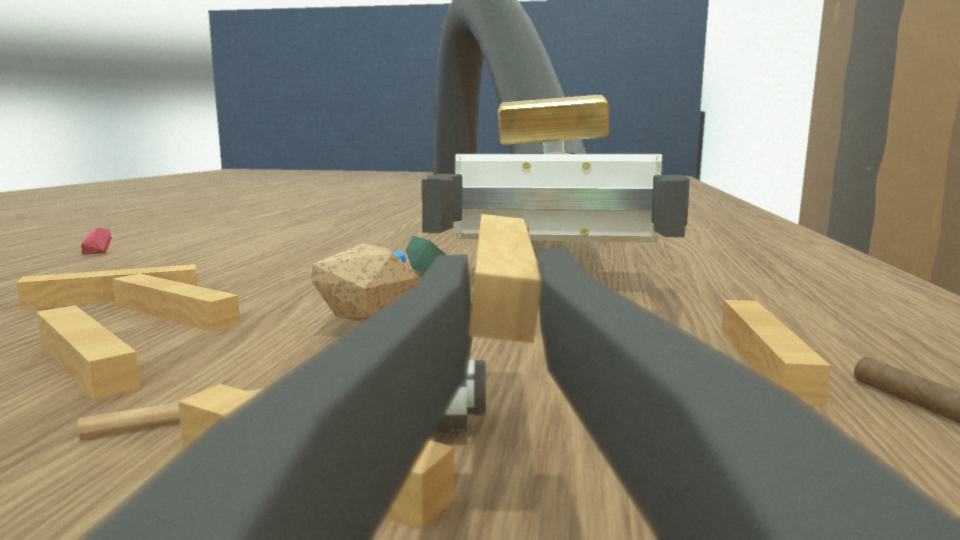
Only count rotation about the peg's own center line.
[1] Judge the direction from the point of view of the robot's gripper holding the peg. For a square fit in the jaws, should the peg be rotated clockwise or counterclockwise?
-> counterclockwise
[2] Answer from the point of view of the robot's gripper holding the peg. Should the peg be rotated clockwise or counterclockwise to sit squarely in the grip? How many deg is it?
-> counterclockwise, 10 degrees
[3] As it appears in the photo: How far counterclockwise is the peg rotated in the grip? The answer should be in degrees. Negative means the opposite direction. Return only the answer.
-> -10
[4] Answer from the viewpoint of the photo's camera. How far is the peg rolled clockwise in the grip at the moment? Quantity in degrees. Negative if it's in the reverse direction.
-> 10
